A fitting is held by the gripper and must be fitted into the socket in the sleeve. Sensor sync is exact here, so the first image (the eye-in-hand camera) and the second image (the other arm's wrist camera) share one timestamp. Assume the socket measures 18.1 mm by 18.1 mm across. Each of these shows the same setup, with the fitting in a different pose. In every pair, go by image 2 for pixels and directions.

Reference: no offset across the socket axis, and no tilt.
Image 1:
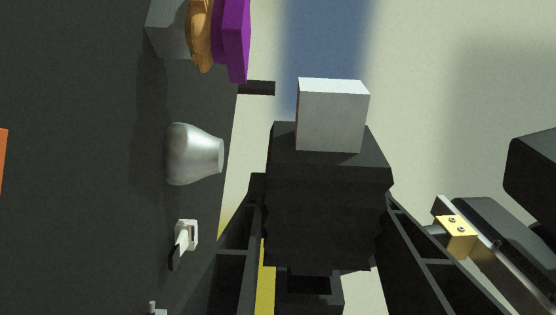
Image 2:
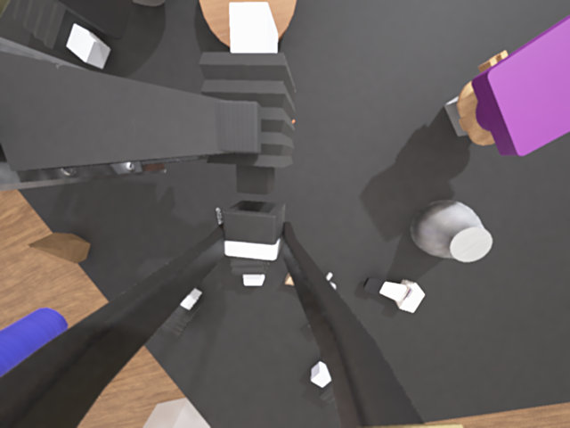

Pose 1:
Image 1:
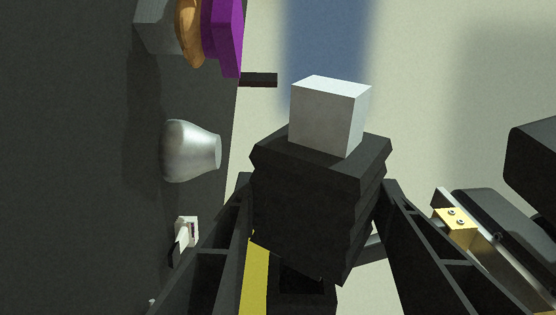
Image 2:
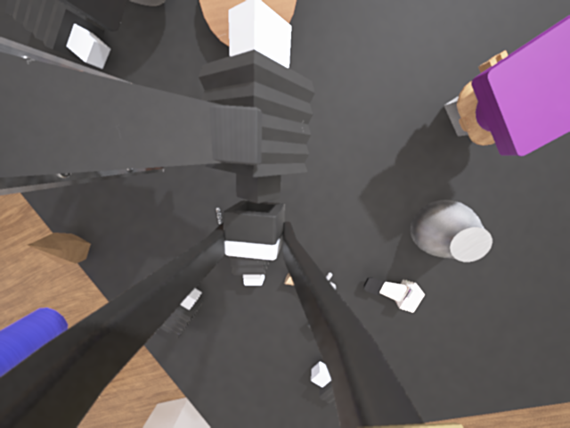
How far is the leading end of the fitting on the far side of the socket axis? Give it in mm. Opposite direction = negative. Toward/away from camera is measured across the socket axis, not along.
-4.1

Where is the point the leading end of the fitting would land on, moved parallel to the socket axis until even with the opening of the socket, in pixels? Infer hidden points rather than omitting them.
(258, 209)
